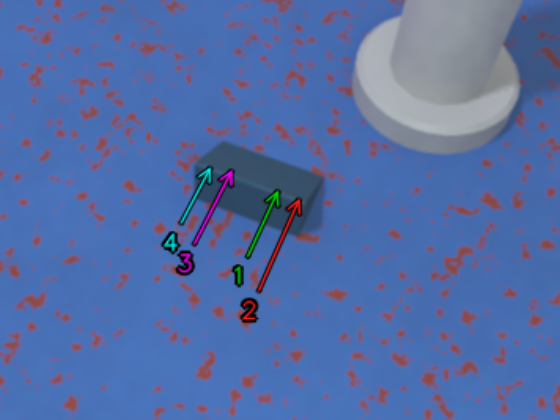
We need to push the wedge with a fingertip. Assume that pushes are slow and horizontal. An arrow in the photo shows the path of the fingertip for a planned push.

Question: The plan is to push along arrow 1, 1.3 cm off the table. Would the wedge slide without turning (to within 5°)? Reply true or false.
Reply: false
